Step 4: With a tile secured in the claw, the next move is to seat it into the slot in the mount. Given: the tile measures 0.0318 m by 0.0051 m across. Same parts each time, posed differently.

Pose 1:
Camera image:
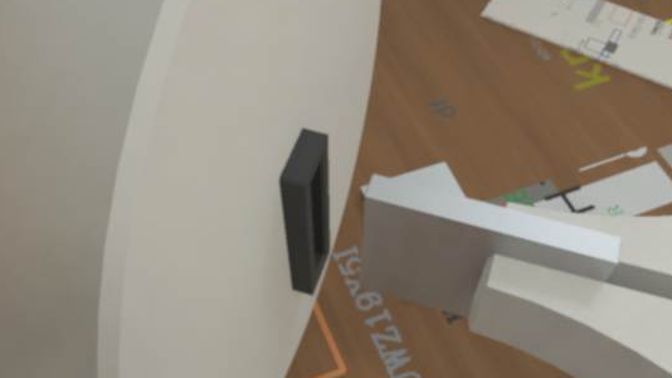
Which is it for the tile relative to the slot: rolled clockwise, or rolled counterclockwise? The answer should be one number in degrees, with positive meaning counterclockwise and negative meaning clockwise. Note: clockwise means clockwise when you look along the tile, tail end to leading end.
0
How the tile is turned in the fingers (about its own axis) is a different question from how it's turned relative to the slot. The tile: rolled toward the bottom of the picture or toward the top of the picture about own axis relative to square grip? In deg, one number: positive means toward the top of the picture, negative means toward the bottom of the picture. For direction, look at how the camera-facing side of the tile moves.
0
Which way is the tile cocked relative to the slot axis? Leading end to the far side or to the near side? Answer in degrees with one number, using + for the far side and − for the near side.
0
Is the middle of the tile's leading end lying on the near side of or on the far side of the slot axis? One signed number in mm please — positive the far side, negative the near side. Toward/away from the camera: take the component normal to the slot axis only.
0.0
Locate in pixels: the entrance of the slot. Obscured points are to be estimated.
(319, 223)
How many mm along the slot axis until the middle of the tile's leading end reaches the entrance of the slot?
9.3 mm

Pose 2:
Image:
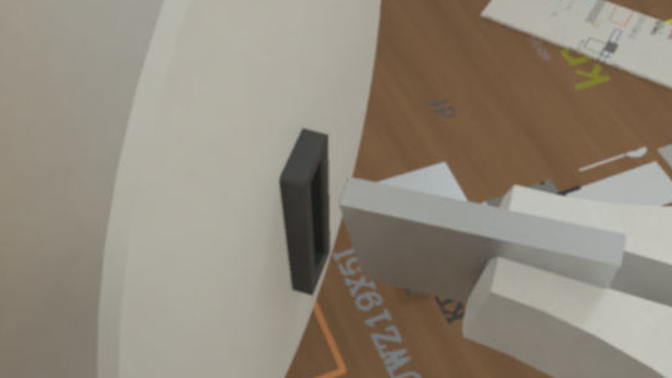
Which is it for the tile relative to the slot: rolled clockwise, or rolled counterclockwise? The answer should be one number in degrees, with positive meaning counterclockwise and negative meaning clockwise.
11
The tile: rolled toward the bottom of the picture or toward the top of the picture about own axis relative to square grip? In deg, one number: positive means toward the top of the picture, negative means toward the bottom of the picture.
-10
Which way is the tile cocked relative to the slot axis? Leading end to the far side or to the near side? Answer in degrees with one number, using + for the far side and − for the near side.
6
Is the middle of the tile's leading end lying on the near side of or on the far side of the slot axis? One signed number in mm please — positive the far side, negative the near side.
-8.3
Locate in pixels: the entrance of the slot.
(319, 223)
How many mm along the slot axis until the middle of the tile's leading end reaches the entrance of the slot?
8.7 mm

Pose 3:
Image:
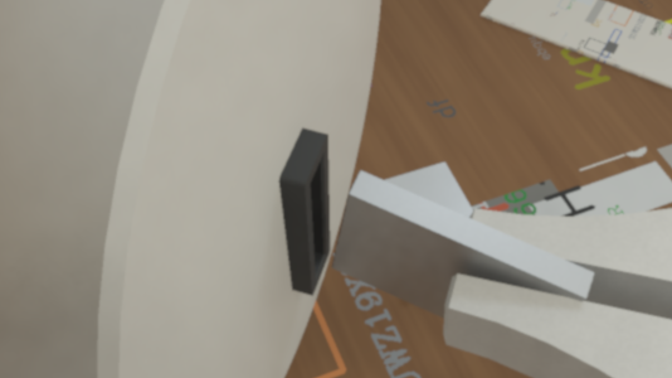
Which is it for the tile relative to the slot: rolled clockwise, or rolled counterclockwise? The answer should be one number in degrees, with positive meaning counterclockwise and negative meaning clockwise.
5
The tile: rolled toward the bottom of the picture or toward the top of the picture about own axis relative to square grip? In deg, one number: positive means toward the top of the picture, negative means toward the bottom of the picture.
0
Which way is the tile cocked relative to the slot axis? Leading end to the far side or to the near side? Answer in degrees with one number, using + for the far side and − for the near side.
-4
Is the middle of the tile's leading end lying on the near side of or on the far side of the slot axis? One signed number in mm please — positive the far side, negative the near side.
-1.9
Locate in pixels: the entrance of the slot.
(319, 223)
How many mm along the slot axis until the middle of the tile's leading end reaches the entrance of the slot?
5.1 mm

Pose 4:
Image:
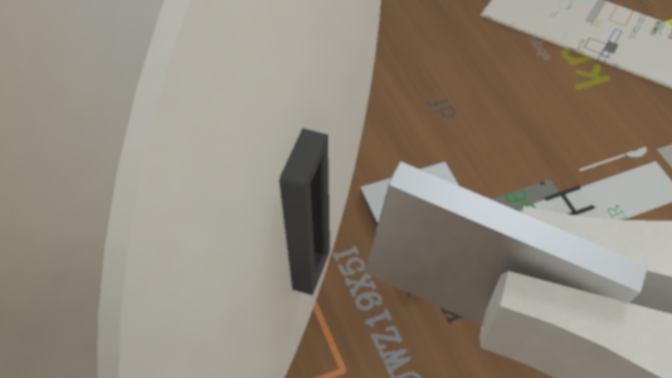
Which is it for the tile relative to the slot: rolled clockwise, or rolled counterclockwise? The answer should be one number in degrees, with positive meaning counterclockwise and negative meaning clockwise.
1
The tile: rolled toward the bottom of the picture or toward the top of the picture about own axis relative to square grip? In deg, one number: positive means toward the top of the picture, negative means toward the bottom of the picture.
0
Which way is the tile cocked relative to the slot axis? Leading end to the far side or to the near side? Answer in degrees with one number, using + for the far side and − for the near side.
-2
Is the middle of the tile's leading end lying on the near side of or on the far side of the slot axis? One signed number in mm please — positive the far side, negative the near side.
-5.0
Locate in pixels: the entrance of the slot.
(319, 223)
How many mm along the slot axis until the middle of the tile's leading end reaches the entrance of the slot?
12.1 mm

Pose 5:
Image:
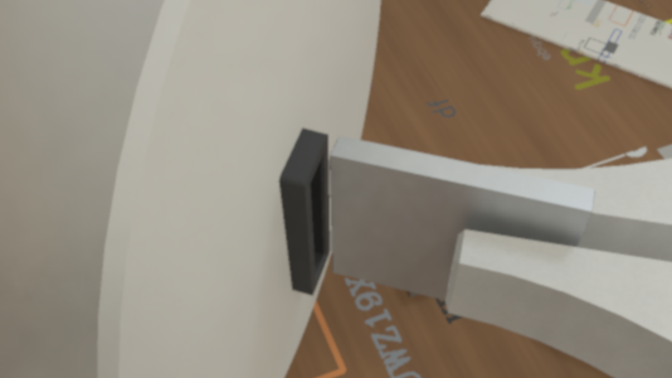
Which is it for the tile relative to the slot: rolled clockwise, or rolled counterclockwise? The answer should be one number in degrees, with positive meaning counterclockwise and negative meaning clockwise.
-7
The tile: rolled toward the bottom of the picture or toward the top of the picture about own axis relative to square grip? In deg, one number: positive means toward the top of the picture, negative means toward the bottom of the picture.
7
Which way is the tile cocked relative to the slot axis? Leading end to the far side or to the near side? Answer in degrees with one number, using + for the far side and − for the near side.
2
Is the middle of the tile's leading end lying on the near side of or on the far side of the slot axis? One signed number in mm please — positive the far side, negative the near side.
-4.4
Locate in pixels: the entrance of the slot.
(319, 223)
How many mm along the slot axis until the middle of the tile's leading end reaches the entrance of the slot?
3.1 mm

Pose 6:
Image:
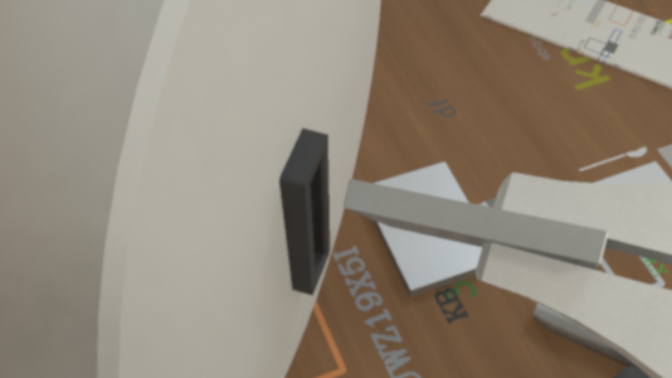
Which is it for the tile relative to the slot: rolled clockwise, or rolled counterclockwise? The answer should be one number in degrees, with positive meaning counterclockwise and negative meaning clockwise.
32
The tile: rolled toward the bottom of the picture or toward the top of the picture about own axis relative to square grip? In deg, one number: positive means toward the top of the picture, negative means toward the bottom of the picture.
0
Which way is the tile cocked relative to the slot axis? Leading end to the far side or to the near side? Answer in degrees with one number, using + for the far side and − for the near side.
10
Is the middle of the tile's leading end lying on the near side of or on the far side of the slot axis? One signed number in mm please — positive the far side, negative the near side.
2.4
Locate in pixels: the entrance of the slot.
(319, 223)
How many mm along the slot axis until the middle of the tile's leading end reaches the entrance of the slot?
8.7 mm
